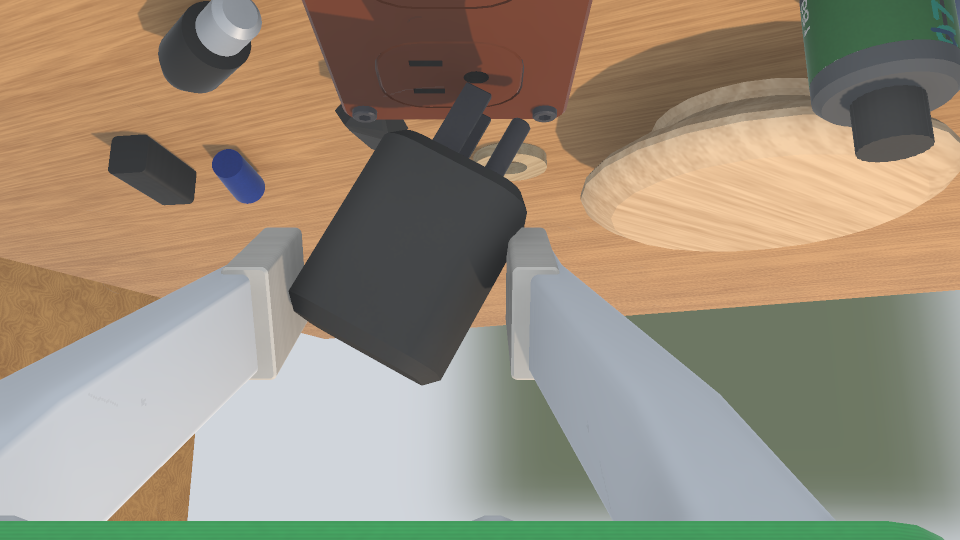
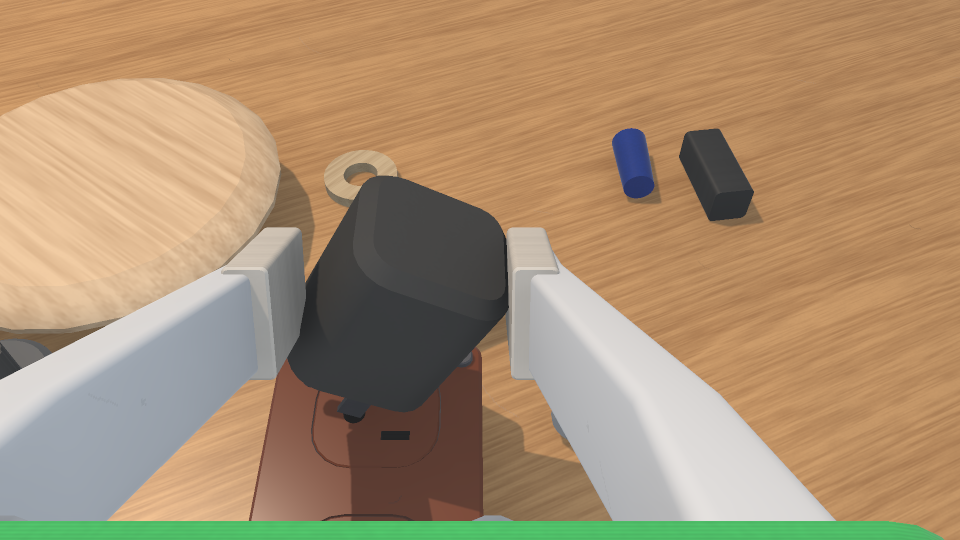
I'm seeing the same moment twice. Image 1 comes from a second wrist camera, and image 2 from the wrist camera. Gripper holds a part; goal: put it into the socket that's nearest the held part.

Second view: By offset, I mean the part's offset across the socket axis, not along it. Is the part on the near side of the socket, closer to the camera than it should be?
No
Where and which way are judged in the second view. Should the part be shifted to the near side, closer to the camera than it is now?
Yes
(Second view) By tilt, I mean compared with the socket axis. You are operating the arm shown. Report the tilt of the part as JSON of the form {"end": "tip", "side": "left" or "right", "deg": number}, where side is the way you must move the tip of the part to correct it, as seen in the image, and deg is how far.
{"end": "tip", "side": "right", "deg": 28}
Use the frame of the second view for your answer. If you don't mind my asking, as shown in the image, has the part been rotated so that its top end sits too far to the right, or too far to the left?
Its top end sits 28° too far to the right.
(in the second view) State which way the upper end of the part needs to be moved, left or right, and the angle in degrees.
Left, 28 degrees
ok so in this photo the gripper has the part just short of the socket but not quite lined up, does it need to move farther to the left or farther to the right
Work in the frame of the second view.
farther to the right
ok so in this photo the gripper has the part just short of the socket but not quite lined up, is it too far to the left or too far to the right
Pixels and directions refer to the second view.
too far to the left
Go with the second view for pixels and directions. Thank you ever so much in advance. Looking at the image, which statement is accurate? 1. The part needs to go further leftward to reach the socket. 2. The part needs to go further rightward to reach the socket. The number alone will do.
2
